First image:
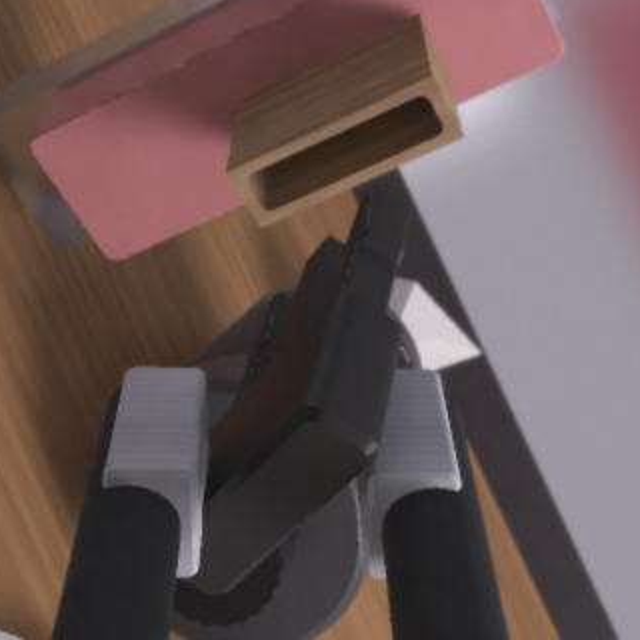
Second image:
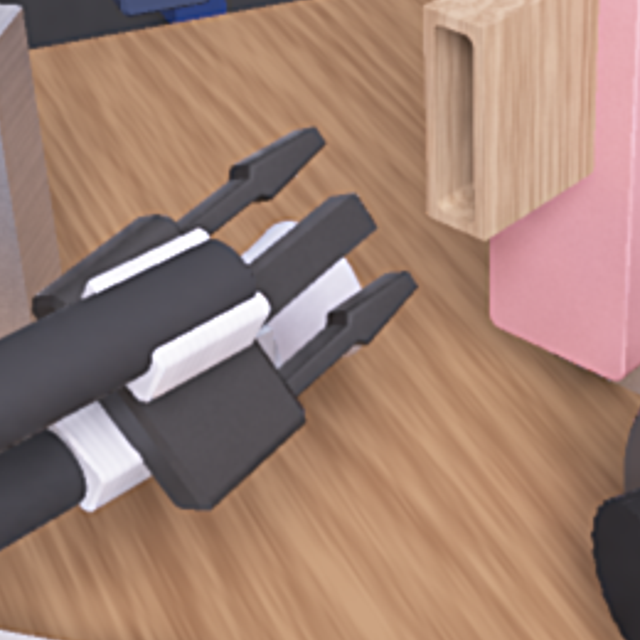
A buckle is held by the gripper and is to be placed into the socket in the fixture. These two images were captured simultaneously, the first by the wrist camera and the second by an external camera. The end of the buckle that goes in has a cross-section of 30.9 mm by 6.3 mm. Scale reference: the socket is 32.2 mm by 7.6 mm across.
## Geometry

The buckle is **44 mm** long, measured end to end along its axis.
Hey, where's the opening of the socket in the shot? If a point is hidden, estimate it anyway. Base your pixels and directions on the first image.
(343,155)

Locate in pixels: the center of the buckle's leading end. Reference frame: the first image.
(337,257)

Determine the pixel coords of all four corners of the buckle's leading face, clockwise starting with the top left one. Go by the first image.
(373,181), (412,207), (304,325), (268,302)

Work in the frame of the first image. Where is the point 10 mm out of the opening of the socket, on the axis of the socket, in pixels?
(343,185)

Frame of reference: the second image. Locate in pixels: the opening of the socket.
(454,126)

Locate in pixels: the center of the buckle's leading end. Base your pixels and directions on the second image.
(356,210)

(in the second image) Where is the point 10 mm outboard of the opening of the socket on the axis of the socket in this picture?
(409,151)

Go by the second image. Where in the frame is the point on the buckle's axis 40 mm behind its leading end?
(143,389)

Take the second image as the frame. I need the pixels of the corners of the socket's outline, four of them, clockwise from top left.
(433,22), (473,37), (474,225), (437,209)

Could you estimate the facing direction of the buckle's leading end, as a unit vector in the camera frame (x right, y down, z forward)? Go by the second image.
[0.56, -0.57, 0.61]

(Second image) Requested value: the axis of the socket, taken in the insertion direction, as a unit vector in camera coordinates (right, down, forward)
[0.55, -0.39, 0.73]

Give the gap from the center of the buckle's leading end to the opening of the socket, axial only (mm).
24.2 mm

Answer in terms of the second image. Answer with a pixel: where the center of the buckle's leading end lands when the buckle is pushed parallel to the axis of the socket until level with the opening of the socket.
(468,146)

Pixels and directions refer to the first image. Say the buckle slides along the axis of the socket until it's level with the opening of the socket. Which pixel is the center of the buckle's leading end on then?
(337,174)

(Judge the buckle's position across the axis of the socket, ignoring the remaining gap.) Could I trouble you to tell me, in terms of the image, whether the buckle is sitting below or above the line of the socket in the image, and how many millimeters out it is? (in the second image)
Below, 3.7 mm

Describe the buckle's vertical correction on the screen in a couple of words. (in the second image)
Move it up

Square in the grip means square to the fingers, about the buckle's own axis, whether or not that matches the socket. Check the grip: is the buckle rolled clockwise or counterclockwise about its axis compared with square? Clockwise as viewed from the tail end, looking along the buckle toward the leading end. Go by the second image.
clockwise

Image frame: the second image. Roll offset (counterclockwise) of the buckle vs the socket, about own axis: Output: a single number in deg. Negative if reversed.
29

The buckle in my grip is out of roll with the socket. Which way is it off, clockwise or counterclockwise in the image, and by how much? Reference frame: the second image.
Counterclockwise, by 29°.

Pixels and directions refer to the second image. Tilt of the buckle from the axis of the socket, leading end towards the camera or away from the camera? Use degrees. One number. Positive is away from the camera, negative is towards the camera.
-8

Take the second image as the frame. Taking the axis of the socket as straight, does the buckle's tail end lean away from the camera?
yes

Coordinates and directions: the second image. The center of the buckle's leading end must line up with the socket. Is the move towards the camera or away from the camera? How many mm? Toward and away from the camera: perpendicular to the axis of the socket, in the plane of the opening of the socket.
away, 0.4 mm
